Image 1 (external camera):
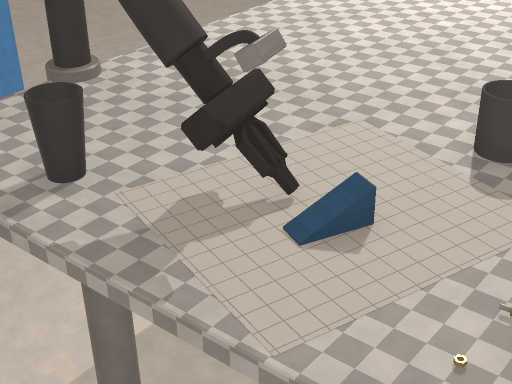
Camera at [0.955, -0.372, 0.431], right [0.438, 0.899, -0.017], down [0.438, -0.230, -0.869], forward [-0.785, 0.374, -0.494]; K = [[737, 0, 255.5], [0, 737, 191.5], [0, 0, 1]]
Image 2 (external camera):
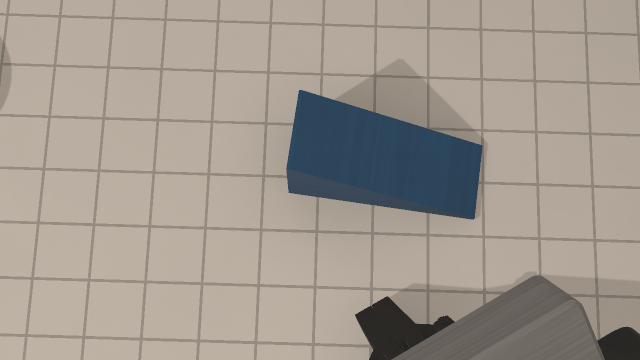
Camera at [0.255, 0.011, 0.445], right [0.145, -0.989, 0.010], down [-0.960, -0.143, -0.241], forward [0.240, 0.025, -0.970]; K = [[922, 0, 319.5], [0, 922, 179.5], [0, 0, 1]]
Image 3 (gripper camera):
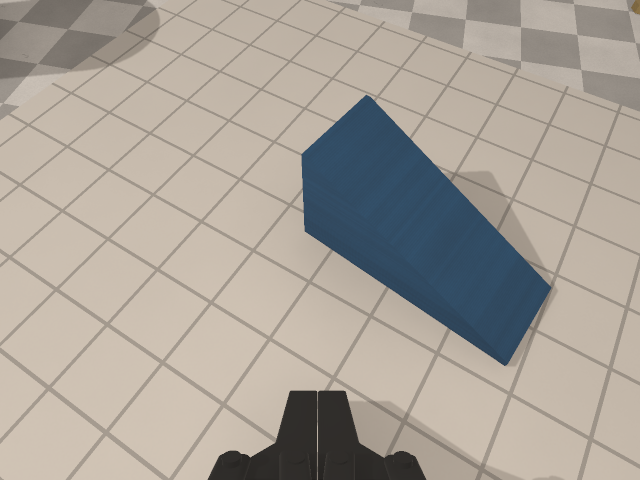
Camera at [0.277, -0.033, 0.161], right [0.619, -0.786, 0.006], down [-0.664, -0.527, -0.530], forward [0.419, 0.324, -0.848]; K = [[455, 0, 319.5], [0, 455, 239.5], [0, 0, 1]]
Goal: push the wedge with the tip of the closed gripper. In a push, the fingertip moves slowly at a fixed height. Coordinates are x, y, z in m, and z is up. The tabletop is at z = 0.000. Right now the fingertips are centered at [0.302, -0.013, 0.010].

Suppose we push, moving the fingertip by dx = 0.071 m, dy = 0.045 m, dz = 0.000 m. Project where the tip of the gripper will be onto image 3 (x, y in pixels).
[338, 197]

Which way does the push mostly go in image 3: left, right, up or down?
up

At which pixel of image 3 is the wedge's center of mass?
[399, 220]

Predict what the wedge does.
It slides, and turns clockwise by about 25° (seen from above).

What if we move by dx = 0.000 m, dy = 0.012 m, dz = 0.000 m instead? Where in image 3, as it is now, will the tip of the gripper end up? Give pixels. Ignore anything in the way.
[289, 382]

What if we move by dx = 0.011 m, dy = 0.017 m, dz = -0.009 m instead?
[299, 356]

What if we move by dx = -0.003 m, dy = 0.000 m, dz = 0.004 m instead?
[312, 409]

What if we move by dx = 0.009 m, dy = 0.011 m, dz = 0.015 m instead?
[306, 346]
